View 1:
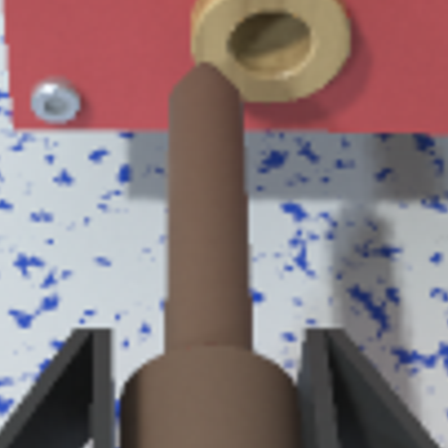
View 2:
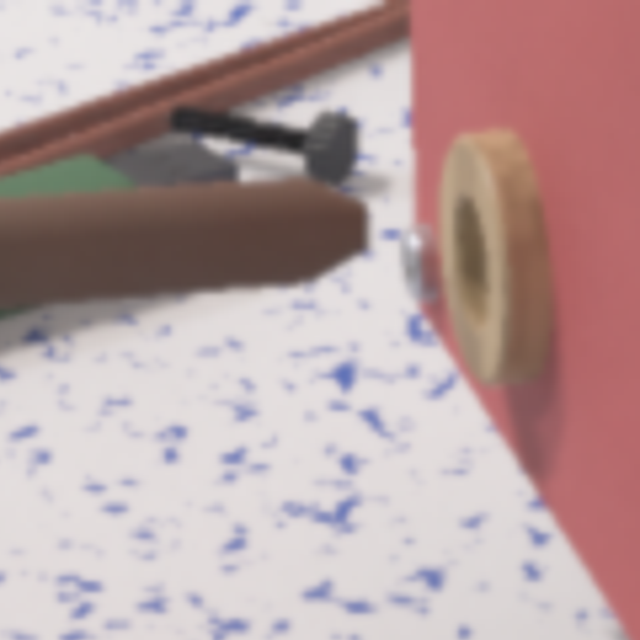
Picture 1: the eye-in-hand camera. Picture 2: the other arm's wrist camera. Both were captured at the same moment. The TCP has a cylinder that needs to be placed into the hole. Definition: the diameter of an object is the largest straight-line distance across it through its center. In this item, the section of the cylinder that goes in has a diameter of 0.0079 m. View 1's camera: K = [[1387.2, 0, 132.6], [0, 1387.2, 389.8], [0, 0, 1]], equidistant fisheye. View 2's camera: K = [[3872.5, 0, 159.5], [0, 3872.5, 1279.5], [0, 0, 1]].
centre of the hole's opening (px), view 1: (271,45)
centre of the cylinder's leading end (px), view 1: (205,75)
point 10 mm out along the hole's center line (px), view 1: (278,104)
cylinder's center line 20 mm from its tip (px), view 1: (207,200)
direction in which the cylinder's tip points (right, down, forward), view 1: [0.03, -0.77, 0.64]
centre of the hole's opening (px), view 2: (470,263)
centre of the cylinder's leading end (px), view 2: (366,226)
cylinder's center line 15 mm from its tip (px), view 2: (167,241)
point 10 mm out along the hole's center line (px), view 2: (337,280)
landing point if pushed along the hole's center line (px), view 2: (442,216)
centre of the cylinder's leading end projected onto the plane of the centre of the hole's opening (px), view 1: (203,41)
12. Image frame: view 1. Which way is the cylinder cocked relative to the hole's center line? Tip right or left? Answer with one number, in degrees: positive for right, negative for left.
1.2
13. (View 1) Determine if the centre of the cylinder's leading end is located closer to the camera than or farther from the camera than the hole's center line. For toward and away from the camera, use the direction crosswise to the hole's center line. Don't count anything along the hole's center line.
closer
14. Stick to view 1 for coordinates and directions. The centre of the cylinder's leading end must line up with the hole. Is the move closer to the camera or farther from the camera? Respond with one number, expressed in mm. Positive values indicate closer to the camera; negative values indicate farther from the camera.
-1
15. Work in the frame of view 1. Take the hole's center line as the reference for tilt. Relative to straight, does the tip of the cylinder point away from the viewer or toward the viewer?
away
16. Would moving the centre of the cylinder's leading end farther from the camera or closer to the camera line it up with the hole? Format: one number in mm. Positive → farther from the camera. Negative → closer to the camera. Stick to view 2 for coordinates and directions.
-7
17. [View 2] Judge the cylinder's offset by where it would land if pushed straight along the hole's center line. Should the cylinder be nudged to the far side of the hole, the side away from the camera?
No
